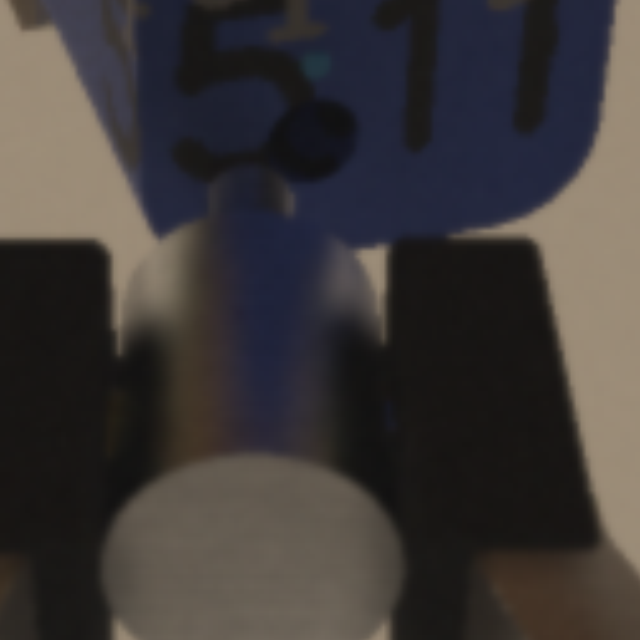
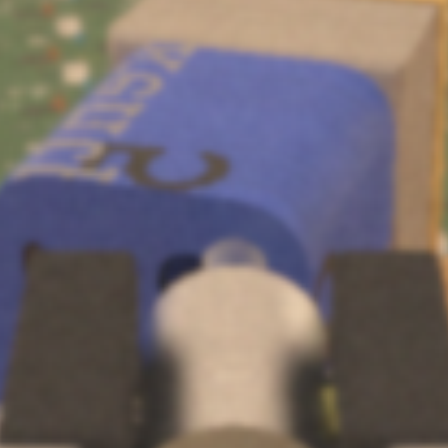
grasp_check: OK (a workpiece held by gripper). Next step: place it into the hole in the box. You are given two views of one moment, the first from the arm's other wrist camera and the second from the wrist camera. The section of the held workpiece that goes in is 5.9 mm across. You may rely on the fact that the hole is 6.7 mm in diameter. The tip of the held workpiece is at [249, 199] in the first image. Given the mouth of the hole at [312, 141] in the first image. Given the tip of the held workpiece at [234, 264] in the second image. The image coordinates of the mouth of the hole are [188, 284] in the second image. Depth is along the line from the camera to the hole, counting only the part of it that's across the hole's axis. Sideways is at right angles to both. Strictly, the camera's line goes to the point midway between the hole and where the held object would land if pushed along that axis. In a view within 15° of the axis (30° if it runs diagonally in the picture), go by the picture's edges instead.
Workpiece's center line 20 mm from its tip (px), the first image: [250, 369]
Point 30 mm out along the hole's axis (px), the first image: [472, 404]
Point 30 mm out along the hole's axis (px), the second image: [78, 444]
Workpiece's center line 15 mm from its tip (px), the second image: [234, 348]
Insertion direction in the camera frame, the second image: [0.29, -0.31, 0.91]
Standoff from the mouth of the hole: 1 mm
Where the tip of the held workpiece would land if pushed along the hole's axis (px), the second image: [236, 260]
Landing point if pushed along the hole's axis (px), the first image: [245, 192]

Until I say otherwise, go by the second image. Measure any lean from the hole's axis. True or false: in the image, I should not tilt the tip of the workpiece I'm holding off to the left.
True

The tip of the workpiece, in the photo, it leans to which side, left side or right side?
left

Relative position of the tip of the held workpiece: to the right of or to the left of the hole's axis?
Right

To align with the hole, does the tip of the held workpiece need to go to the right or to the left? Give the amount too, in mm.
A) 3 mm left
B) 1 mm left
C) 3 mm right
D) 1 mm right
A

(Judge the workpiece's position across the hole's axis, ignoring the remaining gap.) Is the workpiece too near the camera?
Yes

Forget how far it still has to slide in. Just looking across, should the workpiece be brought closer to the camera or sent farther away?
farther away

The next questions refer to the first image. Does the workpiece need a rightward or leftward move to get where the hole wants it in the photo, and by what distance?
Rightward, 6 mm

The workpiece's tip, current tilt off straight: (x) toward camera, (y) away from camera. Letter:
y
